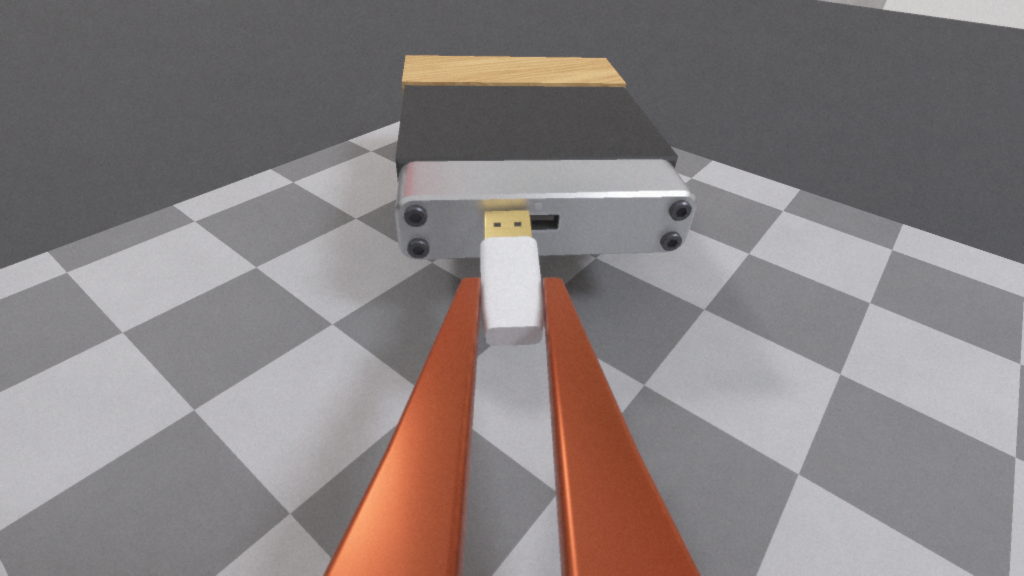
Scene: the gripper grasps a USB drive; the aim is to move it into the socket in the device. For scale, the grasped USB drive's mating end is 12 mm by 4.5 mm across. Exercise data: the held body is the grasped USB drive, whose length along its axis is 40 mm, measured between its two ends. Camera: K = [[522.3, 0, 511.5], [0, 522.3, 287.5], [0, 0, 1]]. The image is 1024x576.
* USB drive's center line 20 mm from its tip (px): [510, 270]
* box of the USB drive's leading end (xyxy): [484, 209, 529, 223]
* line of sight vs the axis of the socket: 34.3°
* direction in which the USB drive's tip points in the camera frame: [-0.05, -0.74, 0.67]
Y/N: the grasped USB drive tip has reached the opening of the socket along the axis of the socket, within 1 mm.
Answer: yes
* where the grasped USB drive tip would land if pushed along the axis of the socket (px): [506, 215]
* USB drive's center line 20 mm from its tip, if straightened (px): [515, 261]
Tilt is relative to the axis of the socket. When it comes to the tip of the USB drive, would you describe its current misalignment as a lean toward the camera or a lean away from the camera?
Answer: Toward
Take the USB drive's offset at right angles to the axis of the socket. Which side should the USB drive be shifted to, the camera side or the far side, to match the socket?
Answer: The far side, 4.6 mm.
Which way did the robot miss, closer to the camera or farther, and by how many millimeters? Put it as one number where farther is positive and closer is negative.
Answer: -4.6 mm
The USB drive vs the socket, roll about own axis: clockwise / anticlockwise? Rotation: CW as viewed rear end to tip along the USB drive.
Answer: anticlockwise
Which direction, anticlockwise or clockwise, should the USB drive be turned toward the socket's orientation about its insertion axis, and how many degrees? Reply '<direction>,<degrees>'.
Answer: clockwise,3.1
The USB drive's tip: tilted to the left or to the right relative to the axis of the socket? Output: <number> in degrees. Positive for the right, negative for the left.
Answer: 5.1
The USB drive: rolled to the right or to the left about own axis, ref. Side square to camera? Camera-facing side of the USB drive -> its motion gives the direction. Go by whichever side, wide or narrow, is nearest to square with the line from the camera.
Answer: right
